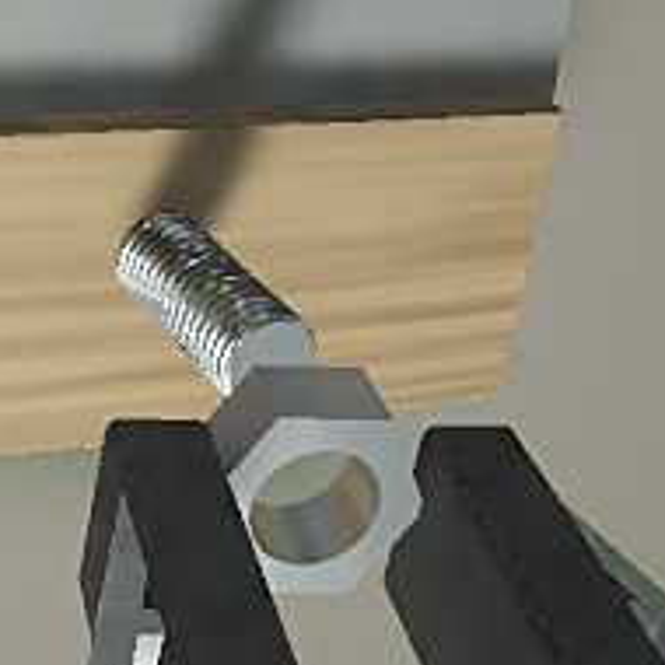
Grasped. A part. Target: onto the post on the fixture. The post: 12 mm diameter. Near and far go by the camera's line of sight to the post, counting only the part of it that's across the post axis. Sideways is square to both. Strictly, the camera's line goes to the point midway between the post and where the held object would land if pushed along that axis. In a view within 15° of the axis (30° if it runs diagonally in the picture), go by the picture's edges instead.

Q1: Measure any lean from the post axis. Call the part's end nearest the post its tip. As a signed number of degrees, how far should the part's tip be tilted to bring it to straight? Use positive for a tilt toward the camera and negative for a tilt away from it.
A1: +10°

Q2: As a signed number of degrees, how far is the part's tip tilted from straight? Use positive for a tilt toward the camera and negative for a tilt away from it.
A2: -10°

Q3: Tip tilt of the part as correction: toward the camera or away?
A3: As correction, the tip should be tilted 10° toward the camera.

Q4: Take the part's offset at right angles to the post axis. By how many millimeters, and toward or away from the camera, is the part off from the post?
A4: 5.9 mm toward the camera.

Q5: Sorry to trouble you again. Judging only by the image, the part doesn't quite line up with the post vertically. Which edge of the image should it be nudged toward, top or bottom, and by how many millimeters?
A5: Top, 4.8 mm

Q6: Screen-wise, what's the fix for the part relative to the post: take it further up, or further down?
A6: Take it further up on the screen.

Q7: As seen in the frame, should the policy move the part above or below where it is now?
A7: Above

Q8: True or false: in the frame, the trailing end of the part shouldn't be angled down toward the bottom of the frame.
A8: True
